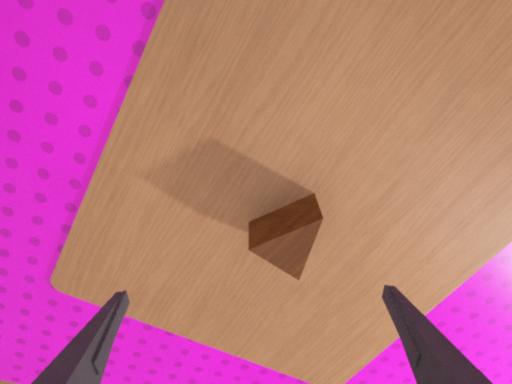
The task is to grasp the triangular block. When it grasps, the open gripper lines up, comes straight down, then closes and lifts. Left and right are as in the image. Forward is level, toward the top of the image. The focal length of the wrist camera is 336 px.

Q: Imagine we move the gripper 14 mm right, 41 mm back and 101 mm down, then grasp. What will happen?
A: It's held firmly, and lifts cleanly.
